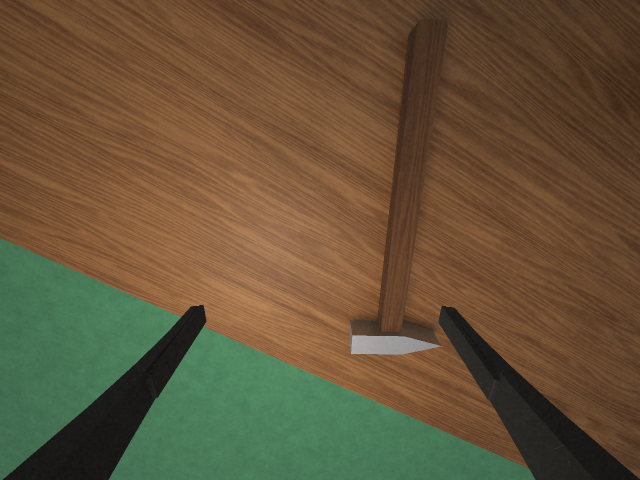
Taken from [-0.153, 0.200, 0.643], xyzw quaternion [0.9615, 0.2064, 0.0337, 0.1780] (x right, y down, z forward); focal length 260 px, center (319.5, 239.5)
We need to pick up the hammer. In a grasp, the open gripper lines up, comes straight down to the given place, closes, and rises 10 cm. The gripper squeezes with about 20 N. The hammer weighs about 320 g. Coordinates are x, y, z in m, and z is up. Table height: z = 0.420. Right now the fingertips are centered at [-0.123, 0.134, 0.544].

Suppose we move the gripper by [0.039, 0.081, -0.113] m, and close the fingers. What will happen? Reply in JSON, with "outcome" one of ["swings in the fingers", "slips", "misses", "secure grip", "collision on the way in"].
{"outcome": "swings in the fingers"}

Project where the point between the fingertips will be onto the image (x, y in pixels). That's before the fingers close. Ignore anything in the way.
[410, 162]

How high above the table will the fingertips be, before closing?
0.011 m
